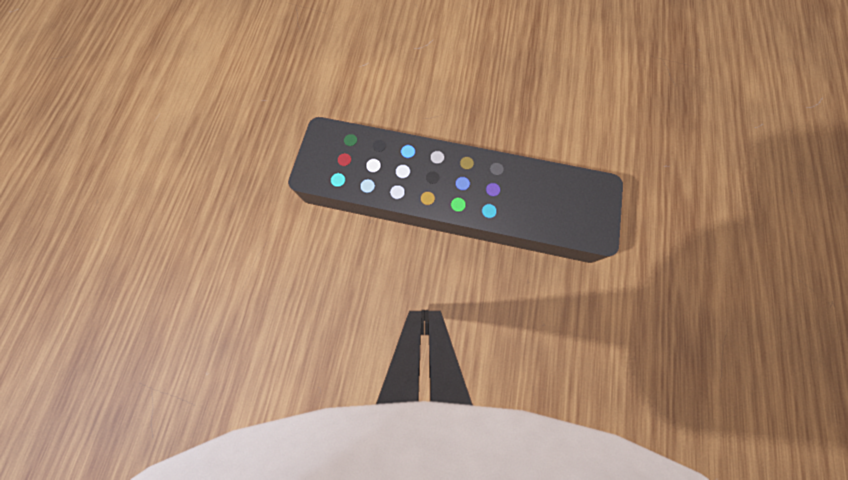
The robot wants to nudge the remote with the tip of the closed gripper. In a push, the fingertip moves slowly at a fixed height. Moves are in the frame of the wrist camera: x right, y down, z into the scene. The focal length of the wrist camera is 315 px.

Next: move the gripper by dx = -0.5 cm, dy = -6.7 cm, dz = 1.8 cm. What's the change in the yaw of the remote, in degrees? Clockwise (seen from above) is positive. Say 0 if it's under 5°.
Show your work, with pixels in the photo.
The push goes from (424, 315) to (416, 186).
In the photo, it goes mostly up.
The center of mass is at (453, 189).
The push's line passes left of the center of mass.
Pushing up, left of the center of mass, turns it clockwise.
Answer: 15

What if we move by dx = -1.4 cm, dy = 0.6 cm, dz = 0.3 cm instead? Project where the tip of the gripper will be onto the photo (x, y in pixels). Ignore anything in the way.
(397, 325)

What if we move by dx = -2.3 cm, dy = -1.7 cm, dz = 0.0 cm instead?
(378, 280)

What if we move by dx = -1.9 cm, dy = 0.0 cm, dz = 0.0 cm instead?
(387, 315)
